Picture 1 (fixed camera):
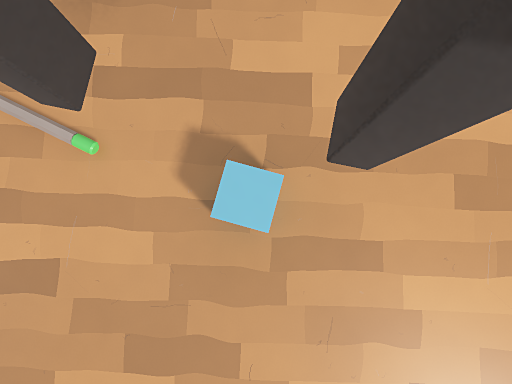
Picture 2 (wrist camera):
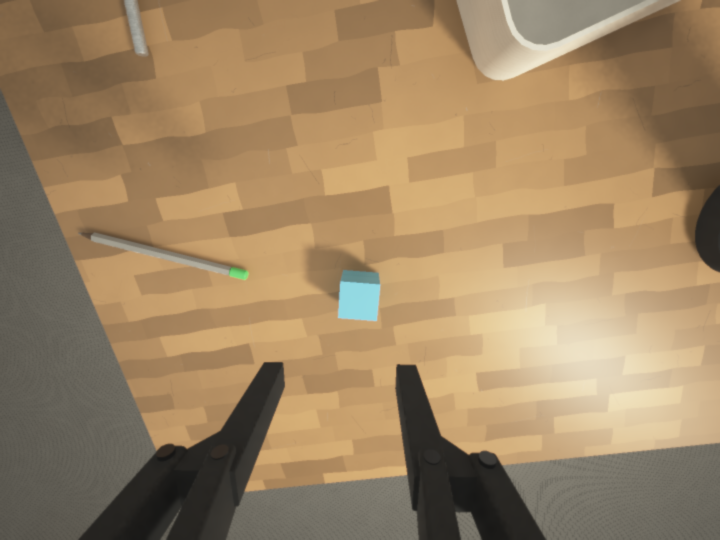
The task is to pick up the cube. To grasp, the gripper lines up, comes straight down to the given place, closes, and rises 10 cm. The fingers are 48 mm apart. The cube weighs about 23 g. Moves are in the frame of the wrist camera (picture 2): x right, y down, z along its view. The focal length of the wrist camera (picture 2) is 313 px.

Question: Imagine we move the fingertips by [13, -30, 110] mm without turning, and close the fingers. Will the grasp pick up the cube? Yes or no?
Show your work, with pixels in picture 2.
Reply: Open fingertips: [334, 289] and [396, 290]
Their height above the table: 16 mm
Way in: clear.
The fingers overlap it by 14 mm from their tips.
Width at the pads: 29 mm
Once gripped, the pads press on it head-on.
Weight: about 23 g
Center of mass: [359, 294], 4 mm horizontally from the middle of where it's gripped
The pads can hold that.
Answer: Yes
